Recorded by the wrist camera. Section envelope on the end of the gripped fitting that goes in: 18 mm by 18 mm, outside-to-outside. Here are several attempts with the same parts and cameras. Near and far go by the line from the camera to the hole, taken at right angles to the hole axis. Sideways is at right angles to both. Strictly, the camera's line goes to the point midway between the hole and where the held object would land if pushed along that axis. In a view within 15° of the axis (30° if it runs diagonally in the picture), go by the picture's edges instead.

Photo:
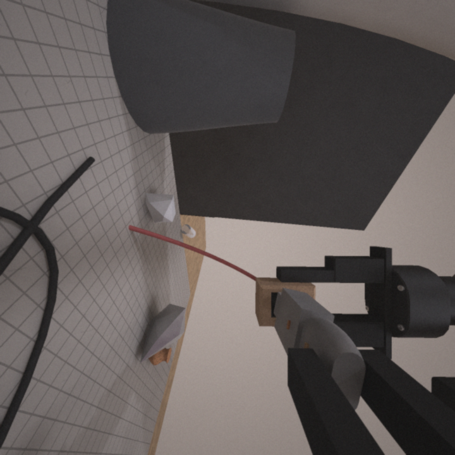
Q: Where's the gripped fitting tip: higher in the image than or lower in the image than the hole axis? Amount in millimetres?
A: Higher, 2 mm

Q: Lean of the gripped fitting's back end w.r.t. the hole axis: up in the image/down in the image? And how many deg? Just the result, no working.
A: 0°

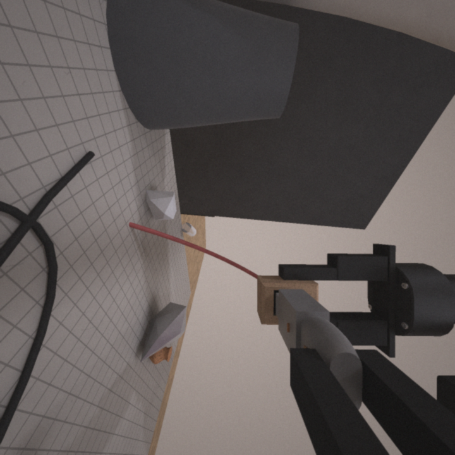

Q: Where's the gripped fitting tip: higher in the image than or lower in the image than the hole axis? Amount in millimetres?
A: 0 mm

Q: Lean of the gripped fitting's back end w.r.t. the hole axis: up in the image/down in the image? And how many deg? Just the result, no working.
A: 0°

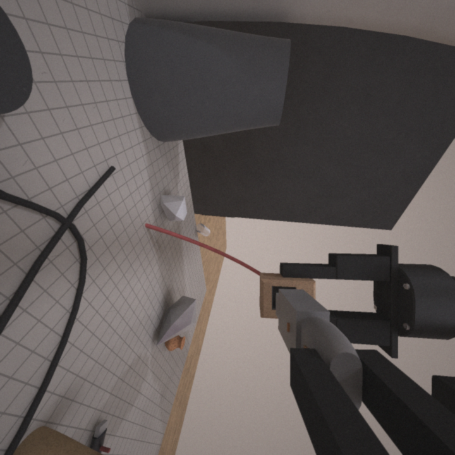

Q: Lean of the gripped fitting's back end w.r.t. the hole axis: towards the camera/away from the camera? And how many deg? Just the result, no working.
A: Away, 3°

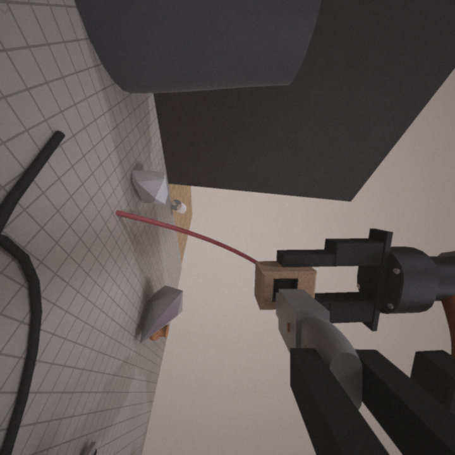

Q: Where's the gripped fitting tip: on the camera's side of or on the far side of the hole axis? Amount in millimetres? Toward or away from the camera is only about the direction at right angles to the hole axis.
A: Far side, 8 mm

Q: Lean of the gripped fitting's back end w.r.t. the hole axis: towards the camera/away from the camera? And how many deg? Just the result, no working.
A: Towards, 11°

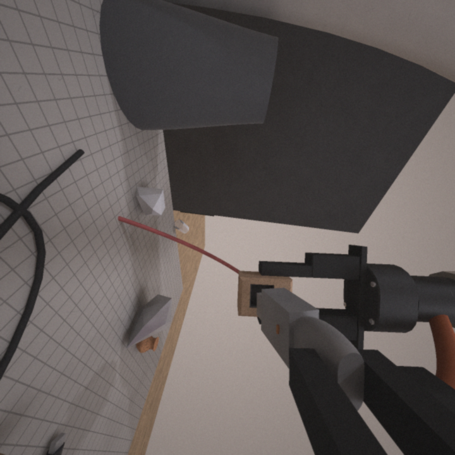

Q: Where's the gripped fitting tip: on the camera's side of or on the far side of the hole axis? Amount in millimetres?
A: Far side, 1 mm

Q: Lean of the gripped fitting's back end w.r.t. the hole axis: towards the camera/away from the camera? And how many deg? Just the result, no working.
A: Away, 7°

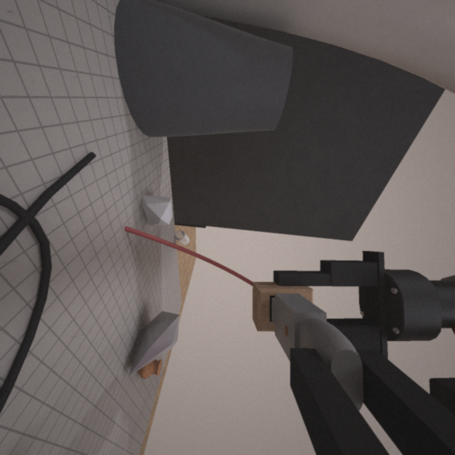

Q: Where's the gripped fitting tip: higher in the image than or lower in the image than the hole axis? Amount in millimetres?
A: 0 mm

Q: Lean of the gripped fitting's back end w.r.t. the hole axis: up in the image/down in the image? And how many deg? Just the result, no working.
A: 0°
